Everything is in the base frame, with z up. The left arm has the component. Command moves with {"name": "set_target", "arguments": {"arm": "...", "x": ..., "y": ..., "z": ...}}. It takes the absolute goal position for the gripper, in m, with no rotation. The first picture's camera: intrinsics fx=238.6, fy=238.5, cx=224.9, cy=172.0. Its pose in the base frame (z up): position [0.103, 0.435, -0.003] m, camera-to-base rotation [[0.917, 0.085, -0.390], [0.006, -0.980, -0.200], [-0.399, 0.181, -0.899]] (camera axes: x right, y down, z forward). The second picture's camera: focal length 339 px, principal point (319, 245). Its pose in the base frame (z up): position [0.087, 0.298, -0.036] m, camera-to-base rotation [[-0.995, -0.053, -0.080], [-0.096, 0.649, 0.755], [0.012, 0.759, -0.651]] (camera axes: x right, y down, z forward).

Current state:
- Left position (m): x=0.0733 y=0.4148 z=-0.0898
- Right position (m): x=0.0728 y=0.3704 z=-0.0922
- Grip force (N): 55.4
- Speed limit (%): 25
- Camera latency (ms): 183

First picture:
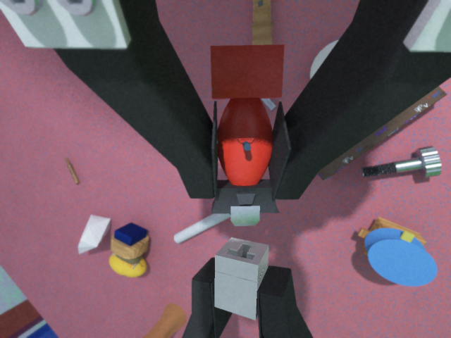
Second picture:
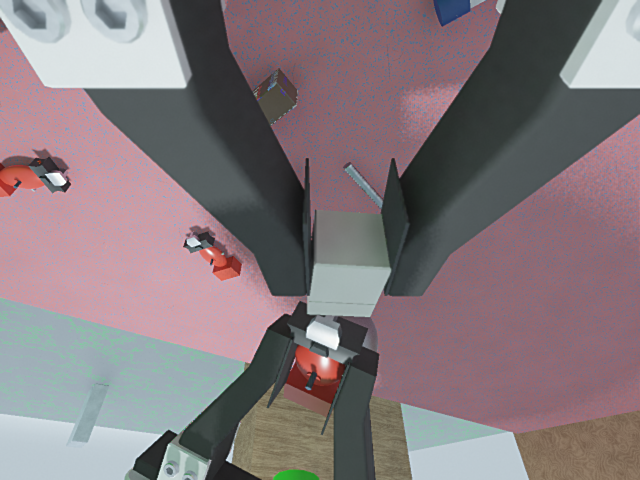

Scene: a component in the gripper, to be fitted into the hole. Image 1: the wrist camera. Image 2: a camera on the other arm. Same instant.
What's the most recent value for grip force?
55.4 N
